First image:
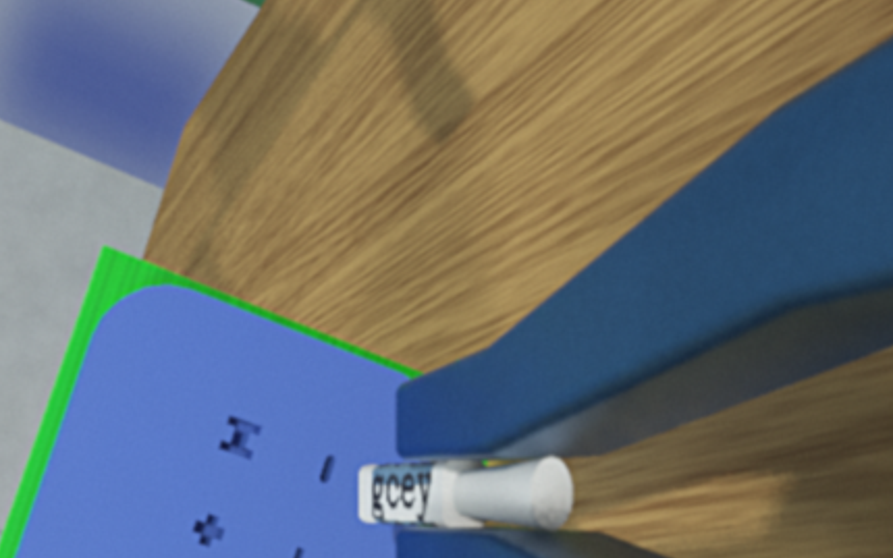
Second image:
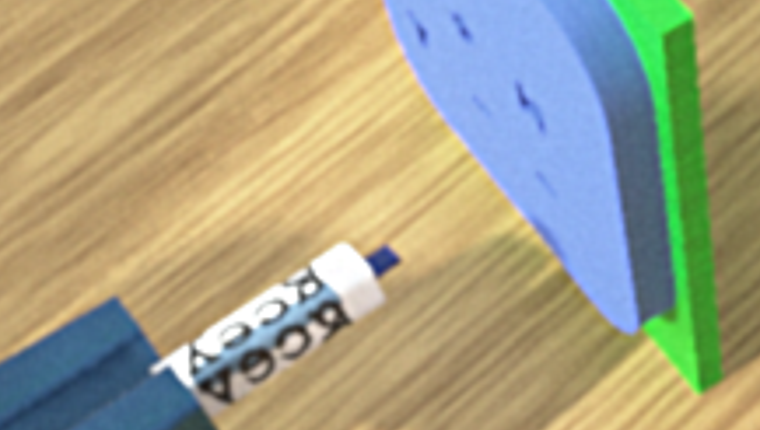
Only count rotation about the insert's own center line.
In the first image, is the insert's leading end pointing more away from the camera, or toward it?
away

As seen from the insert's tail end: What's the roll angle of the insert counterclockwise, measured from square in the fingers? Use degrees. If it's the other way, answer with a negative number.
0.0

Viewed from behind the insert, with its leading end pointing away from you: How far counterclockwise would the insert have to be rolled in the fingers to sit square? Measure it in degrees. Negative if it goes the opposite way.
0.0
